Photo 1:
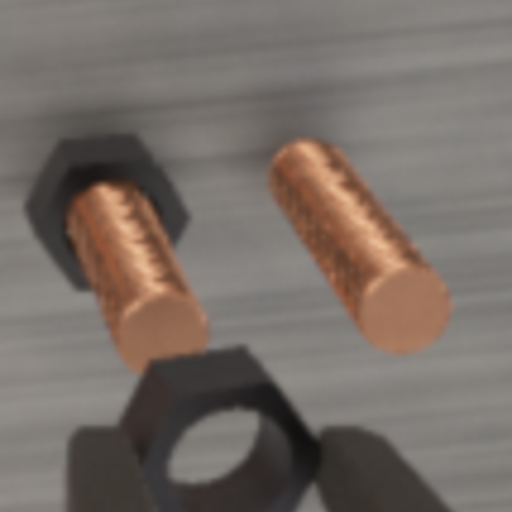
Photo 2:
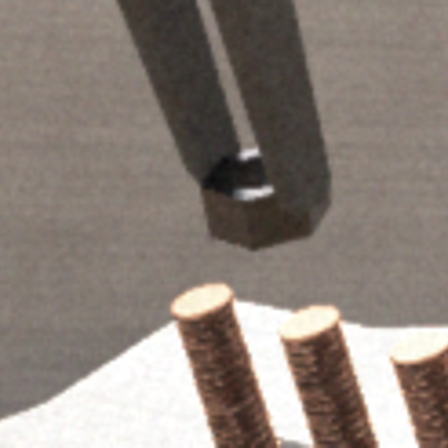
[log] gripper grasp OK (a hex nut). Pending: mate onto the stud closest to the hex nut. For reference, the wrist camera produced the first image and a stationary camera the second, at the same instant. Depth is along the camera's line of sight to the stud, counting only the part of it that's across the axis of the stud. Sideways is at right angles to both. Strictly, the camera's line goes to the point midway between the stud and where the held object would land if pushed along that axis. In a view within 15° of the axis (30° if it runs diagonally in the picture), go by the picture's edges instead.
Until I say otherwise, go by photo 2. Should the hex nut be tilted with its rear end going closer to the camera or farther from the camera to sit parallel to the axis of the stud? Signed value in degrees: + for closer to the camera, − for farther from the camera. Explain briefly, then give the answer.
Leading end at (271, 223)
10 mm back along its center line: (250, 120)
If it were straight, that would be at (239, 120)
The difference has a component of 2.7 px closer to the camera
At about 4.1 px/mm, that's 2.7 / 4.1 = 0.7 mm
Its rear end leans asin(0.7 / 10) = 4° that way, so its leading end points farther from the camera
=> -4

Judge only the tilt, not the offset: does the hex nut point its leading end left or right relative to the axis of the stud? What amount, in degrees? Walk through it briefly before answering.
Leading end at (271, 223)
10 mm back along its center line: (250, 120)
If it were straight, that would be at (239, 120)
The difference has a component of 11.2 px right
At about 11.49 px/mm, that's 11.2 / 11.49 = 1.0 mm
Its rear end leans asin(1.0 / 10) = 6° that way, so its leading end points left
=> 6° left
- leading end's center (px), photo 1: (199, 426)
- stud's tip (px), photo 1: (162, 337)
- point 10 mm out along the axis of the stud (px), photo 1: (199, 418)
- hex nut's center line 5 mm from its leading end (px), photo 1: (229, 467)
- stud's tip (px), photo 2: (308, 321)
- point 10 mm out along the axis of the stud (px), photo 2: (276, 220)
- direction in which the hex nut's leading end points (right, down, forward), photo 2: [0.18, 0.94, 0.29]
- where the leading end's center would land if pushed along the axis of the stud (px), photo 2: (303, 324)
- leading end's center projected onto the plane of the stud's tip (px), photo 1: (163, 345)
